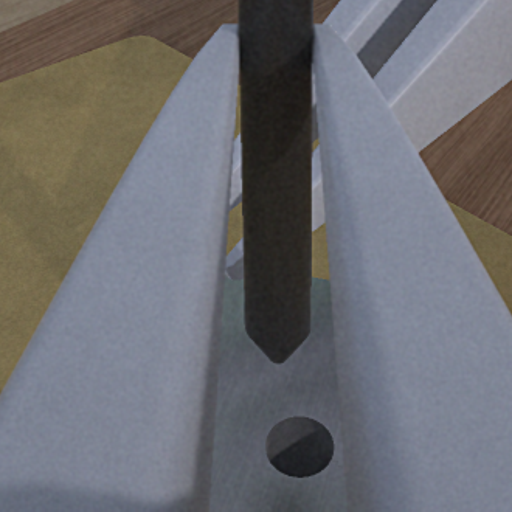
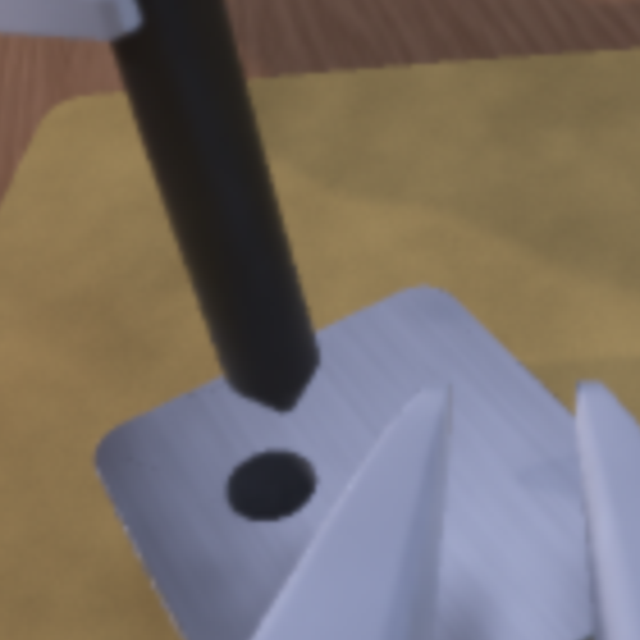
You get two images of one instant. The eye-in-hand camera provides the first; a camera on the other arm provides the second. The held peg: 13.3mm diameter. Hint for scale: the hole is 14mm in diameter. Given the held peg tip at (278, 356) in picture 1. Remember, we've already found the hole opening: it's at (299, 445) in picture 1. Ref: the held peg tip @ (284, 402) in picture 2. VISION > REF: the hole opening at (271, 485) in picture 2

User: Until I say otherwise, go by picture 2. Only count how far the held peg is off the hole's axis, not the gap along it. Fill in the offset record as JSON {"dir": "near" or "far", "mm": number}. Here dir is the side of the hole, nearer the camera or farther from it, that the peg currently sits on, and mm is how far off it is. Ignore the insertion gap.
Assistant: {"dir": "near", "mm": 2.1}
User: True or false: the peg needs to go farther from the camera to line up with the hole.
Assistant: True
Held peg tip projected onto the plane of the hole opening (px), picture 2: (307, 485)
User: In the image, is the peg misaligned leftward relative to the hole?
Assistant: No
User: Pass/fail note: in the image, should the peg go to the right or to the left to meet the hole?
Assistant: To the left
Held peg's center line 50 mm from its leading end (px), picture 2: (192, 105)
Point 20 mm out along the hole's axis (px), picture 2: (242, 393)
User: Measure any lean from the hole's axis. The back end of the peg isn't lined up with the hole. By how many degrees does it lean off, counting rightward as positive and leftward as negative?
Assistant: -2°
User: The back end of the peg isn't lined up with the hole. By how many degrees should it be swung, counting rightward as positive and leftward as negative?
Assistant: +2°
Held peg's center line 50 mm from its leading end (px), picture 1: (276, 138)
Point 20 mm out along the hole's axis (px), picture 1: (295, 366)
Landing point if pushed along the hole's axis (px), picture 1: (282, 426)
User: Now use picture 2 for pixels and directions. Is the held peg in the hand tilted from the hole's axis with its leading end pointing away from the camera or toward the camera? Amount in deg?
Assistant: Away, 1 degree
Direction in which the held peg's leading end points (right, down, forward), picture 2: [0.12, 0.76, 0.64]
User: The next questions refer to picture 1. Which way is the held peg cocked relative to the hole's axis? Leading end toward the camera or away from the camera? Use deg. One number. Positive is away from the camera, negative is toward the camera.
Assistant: 0
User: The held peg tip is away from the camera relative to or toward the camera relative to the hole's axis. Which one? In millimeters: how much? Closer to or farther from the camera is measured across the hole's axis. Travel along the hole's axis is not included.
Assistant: Away, 4.6 mm
